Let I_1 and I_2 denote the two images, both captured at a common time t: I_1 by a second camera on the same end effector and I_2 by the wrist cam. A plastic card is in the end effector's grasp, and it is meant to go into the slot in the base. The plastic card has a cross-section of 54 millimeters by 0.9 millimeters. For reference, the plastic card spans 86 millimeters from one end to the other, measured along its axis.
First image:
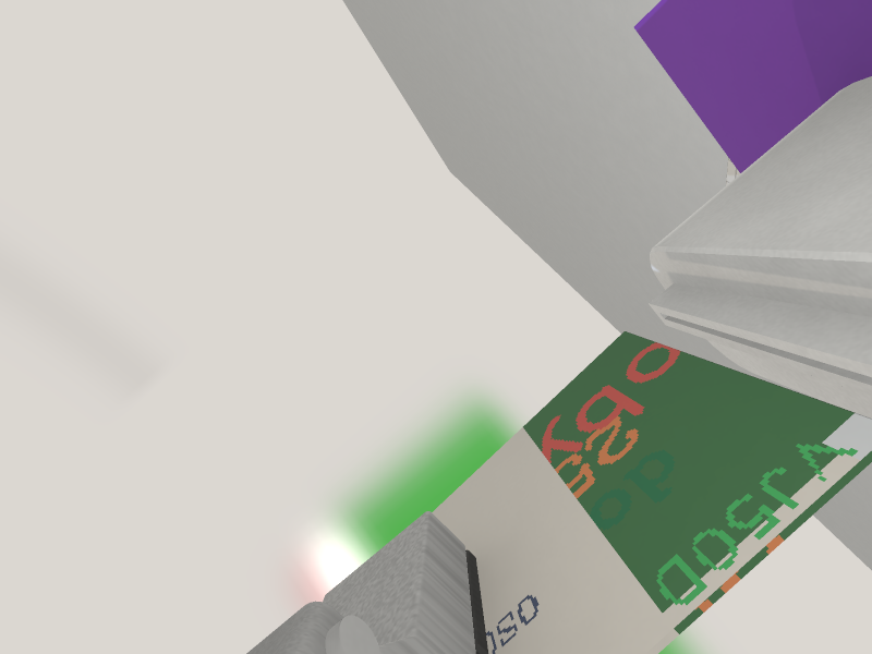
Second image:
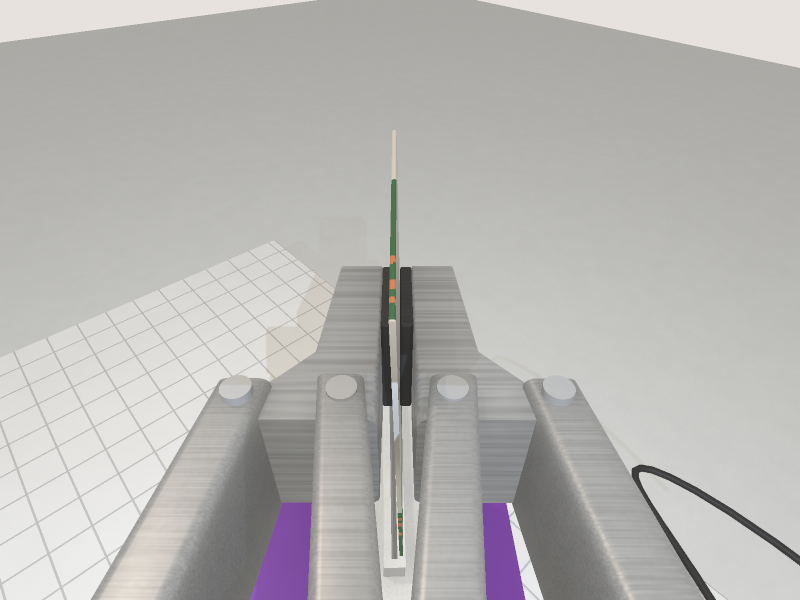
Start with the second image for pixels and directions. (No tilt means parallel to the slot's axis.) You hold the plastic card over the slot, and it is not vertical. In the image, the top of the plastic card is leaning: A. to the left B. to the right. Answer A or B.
A

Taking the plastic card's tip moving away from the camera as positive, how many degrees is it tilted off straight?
3°

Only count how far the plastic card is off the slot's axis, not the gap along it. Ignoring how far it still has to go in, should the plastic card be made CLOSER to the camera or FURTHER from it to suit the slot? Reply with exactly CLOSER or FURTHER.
FURTHER

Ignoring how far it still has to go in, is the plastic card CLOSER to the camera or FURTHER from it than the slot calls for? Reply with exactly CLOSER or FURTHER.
CLOSER

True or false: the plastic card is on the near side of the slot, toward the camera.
True

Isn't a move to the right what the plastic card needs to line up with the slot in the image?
No
